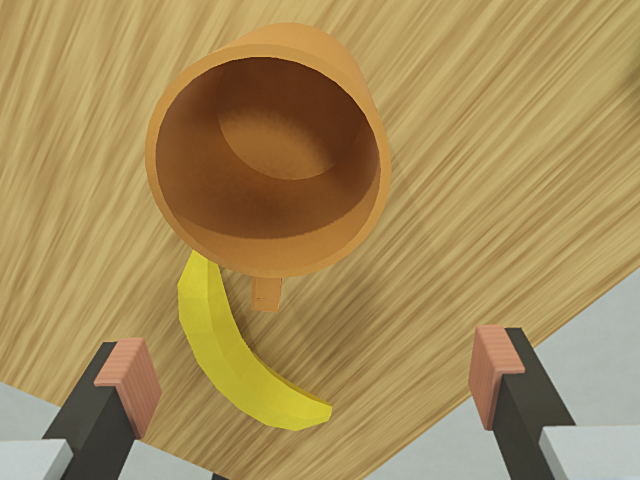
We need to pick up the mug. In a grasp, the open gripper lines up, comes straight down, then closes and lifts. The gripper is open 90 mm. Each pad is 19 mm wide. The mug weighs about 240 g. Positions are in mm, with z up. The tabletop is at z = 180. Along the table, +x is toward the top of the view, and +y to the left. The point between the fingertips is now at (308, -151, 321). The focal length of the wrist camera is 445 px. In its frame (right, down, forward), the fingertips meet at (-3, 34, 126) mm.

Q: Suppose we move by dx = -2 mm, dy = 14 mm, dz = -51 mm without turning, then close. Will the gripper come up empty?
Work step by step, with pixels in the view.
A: Open fingertips: (163, 274) and (395, 264)
Their height above the table: 91 mm
Way in: clear.
The fingers overlap it by 4 mm from their tips.
They meet a corner or a slope.
That's too steep for friction to hold.
Answer: Yes
